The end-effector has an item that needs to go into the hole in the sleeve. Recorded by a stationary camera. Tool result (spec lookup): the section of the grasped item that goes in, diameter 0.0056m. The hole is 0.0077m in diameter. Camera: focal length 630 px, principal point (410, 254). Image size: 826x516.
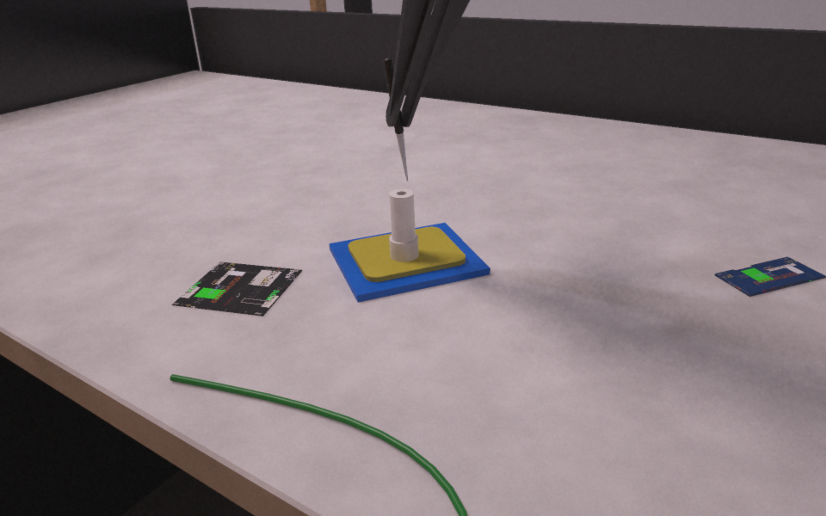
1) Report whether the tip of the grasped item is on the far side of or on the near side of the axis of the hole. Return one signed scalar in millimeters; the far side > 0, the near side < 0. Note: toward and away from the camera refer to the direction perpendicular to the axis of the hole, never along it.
0.2

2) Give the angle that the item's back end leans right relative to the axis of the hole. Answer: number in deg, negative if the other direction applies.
-6

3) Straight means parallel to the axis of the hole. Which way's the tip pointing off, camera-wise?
Toward the camera.

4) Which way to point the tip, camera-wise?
Away from the camera.

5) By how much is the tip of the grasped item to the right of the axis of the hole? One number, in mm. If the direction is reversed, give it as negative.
4.8

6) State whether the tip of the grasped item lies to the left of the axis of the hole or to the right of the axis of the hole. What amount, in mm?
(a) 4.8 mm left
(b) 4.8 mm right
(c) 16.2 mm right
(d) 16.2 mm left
b

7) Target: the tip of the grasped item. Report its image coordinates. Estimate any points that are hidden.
(407, 181)

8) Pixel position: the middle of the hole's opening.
(401, 193)

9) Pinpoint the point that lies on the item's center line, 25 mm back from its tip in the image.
(402, 147)

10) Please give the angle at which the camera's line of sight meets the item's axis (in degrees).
76

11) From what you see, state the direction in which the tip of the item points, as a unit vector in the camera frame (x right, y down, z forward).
[0.15, 0.92, 0.36]

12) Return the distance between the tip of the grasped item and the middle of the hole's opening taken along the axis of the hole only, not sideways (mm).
9.3

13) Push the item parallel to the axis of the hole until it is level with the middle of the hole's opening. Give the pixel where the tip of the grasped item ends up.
(407, 192)

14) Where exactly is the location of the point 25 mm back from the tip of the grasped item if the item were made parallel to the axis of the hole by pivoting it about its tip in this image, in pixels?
(405, 148)

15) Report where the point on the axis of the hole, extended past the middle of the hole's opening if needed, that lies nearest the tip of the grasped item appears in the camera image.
(400, 181)
